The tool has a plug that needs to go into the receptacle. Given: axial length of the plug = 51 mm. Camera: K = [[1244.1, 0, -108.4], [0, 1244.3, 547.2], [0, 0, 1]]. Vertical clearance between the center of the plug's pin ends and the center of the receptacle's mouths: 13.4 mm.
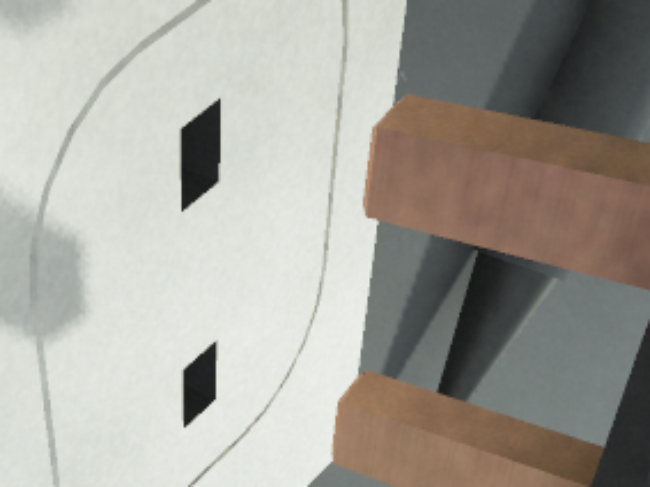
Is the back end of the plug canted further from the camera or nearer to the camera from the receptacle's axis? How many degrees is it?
Further, 5 degrees

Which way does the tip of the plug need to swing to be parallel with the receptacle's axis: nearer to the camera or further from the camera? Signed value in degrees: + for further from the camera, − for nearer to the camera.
5

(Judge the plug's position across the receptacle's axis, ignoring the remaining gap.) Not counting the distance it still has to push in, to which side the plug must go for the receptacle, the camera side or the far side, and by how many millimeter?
To the far side, 3.1 mm.

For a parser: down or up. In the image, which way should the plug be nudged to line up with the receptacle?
down

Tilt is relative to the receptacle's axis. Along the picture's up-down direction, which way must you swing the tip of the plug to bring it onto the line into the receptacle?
Upward

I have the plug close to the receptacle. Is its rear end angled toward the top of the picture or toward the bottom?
Top
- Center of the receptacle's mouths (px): (200, 280)
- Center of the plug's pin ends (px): (359, 297)
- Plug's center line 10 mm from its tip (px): (507, 340)
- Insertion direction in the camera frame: [-0.68, -0.46, 0.57]
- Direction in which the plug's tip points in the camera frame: [-0.76, -0.39, 0.52]
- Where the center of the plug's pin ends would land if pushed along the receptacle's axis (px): (199, 234)
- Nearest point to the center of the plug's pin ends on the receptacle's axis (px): (354, 344)
